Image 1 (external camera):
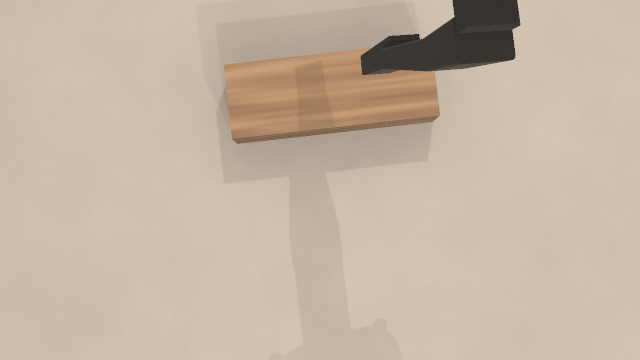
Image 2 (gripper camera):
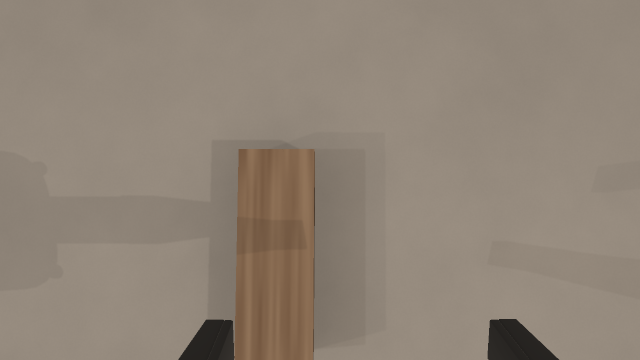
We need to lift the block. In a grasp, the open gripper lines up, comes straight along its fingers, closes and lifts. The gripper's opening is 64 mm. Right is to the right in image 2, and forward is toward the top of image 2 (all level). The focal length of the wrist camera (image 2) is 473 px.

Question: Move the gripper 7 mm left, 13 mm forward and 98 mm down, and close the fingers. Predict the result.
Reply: A finger hits the block on the way in.
